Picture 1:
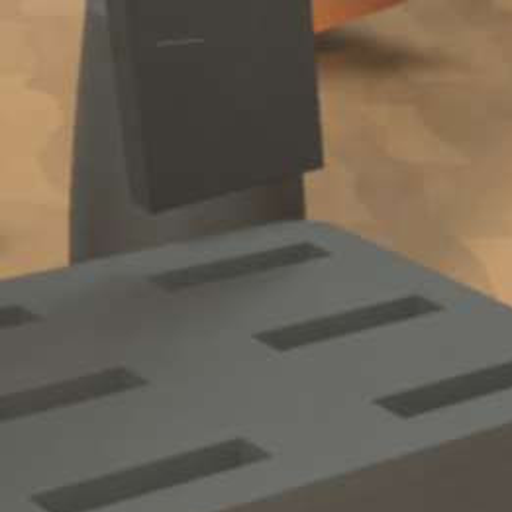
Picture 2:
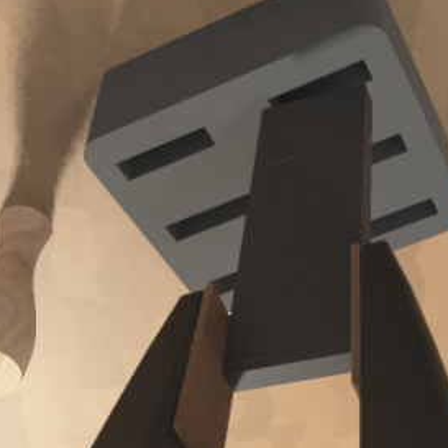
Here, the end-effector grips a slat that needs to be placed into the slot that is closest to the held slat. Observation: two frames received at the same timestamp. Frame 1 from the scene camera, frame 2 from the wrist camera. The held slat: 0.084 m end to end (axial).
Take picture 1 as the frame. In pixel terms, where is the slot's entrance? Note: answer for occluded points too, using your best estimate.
(241, 265)
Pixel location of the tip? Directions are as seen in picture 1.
(229, 184)
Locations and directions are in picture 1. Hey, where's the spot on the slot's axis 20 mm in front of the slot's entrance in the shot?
(240, 129)
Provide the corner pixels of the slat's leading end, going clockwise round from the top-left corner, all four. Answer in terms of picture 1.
(130, 201), (302, 155), (324, 168), (150, 215)
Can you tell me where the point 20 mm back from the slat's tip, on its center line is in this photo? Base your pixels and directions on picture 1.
(215, 47)
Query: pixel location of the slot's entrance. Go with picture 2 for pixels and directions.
(320, 89)
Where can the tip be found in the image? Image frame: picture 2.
(317, 105)
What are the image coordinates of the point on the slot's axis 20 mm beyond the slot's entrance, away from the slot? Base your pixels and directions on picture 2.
(323, 133)
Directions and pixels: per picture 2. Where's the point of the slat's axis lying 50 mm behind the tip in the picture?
(305, 245)
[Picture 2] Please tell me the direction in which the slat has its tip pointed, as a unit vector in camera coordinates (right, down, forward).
[0.03, -0.71, 0.70]
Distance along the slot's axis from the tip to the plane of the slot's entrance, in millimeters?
11.2 mm
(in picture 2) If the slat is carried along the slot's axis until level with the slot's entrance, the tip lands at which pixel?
(315, 81)
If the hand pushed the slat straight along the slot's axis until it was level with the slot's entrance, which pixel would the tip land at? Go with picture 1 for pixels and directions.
(229, 260)
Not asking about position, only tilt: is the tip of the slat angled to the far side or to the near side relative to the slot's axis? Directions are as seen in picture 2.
near side
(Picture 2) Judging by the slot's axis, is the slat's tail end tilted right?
no
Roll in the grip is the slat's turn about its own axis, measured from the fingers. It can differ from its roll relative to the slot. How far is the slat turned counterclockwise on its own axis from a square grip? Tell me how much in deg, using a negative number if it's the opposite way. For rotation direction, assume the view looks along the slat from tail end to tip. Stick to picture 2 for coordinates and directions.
0
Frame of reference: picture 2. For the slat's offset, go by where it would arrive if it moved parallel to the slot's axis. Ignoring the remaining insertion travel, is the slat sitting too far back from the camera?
No.
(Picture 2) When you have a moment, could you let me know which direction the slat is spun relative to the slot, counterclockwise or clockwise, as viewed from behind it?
Clockwise
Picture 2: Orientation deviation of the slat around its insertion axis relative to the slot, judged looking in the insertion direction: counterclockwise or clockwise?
clockwise
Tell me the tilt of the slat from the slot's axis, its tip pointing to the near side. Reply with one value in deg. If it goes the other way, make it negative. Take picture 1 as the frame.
-4
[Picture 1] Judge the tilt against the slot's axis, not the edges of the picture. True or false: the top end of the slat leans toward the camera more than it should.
True
